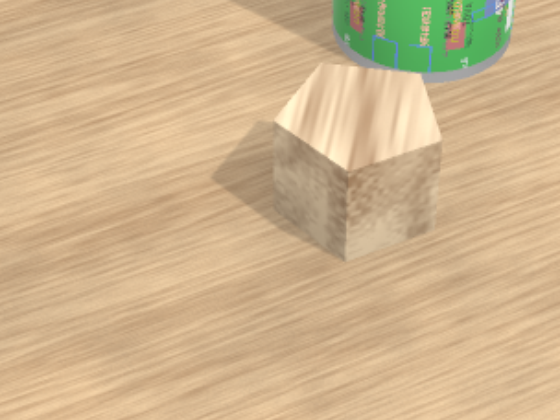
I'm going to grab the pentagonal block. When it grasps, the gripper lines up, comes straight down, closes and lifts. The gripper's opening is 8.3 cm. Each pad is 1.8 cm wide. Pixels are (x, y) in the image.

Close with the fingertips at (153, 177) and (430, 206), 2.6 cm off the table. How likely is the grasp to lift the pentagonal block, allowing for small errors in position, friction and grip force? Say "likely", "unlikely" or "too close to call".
unlikely
